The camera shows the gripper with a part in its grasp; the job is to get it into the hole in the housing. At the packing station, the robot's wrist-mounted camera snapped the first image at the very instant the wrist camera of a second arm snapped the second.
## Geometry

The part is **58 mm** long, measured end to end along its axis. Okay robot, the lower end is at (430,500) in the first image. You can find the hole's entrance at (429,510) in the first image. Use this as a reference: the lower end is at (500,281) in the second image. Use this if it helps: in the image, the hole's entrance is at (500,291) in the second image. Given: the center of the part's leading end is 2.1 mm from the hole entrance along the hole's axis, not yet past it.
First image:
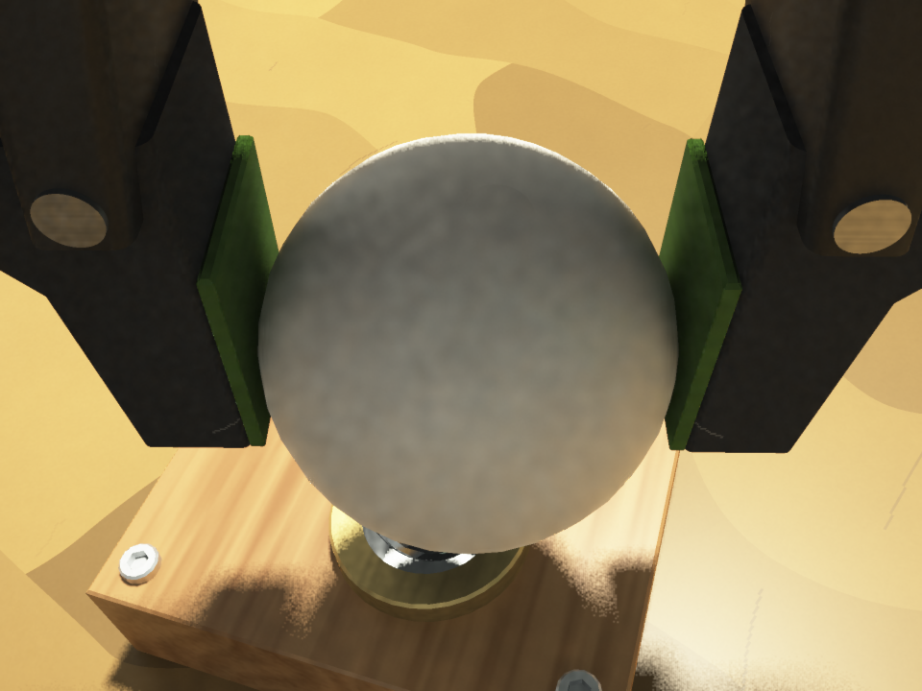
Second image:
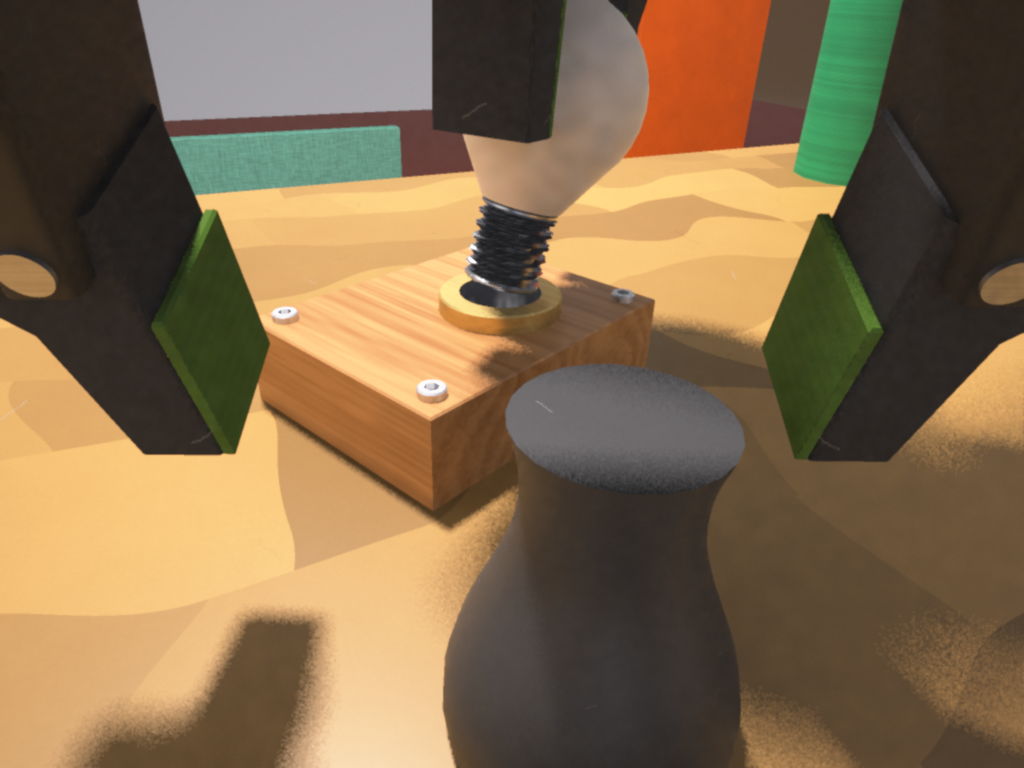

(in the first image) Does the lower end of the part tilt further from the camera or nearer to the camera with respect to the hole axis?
Further
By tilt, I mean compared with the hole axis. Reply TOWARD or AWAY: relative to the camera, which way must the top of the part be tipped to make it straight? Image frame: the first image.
AWAY
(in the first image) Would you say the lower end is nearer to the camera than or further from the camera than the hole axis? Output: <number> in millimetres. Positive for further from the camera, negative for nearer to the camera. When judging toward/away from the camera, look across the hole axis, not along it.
0.1
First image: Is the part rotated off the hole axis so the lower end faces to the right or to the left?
Left
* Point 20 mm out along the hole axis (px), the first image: (410,420)
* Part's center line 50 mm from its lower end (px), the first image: (484,273)
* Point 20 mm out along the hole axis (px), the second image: (502,199)
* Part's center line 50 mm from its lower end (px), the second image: (566,33)
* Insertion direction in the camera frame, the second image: [-0.03, 0.87, 0.49]
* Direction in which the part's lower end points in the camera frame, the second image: [-0.26, 0.90, 0.36]
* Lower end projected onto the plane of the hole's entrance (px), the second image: (500,290)
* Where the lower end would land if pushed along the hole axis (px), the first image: (431,509)
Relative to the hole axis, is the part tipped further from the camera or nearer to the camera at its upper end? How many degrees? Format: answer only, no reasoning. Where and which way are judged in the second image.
Further, 7°
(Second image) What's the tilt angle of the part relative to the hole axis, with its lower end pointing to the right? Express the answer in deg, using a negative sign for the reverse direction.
-13
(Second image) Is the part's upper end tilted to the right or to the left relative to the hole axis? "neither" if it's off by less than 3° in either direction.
Right
